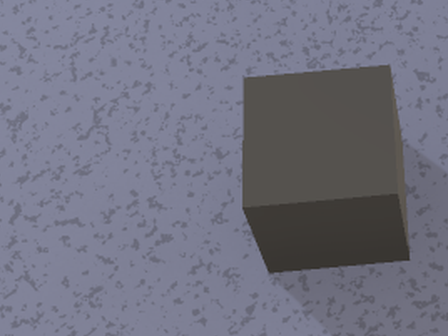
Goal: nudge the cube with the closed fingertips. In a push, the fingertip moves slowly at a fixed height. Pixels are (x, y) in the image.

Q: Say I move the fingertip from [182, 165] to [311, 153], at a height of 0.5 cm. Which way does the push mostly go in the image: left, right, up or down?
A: right

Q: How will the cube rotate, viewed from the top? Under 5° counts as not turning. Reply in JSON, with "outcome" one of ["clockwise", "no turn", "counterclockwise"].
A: {"outcome": "clockwise"}
